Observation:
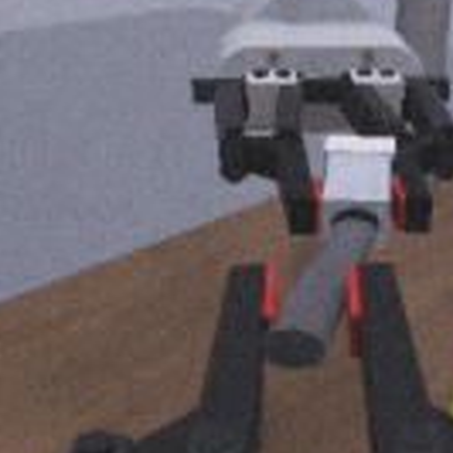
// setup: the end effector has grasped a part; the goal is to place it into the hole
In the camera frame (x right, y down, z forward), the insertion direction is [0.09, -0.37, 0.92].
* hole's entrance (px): [355, 224]
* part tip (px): [354, 233]
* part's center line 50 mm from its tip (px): [315, 305]
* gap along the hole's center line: 11 mm
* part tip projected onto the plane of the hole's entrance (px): [355, 215]
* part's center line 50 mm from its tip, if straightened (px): [345, 343]
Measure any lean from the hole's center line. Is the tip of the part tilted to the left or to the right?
The tip is tilted to the right.
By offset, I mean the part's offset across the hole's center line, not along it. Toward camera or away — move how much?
2 mm away from the camera.
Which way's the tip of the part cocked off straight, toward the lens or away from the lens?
Away
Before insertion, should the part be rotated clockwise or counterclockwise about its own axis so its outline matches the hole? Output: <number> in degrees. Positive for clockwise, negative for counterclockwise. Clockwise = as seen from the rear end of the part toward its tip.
2
